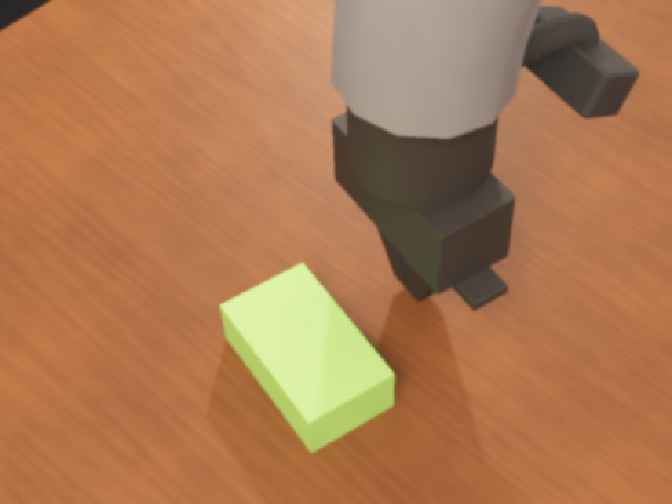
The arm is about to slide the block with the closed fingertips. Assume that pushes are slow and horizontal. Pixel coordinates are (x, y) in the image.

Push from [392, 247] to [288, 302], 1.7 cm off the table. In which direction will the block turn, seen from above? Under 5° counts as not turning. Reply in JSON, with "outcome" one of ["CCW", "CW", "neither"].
{"outcome": "CCW"}
